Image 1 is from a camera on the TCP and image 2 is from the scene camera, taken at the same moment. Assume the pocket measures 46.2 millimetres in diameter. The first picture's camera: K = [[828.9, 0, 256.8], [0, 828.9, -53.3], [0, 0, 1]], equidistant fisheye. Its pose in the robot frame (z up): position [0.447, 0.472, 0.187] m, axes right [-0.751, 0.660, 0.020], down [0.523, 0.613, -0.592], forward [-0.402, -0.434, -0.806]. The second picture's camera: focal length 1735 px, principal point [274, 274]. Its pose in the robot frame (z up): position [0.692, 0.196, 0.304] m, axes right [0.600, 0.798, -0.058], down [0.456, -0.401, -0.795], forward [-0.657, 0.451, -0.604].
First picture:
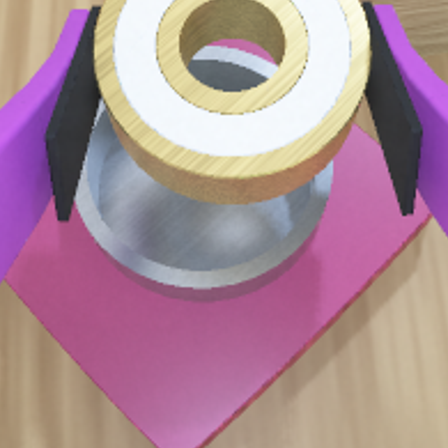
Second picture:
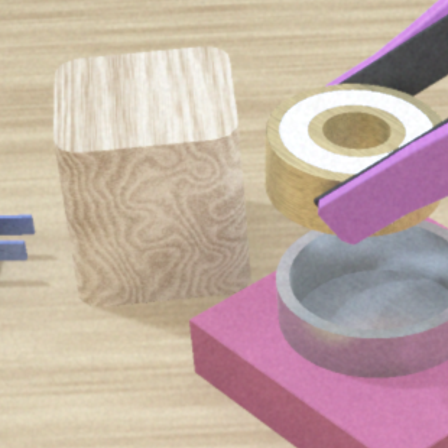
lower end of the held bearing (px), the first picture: [232, 81]
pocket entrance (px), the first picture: [200, 159]
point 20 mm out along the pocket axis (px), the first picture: [196, 118]
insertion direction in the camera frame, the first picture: [-0.02, 0.59, 0.81]
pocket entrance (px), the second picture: [377, 273]
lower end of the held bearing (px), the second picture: [353, 184]
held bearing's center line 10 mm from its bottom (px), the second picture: [355, 151]
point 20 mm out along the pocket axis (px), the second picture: [376, 210]
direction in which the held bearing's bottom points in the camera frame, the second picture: [-0.02, 0.80, 0.61]
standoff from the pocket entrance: 23.5 mm
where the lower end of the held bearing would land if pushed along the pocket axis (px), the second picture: [356, 258]
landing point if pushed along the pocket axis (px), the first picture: [233, 134]

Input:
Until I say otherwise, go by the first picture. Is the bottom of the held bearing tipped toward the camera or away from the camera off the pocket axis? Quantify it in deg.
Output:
4 deg away

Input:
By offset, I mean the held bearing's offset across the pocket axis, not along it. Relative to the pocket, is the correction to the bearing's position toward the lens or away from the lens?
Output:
Toward the lens

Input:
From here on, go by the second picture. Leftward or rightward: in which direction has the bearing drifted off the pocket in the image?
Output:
Leftward

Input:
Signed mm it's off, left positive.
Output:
5.4 mm
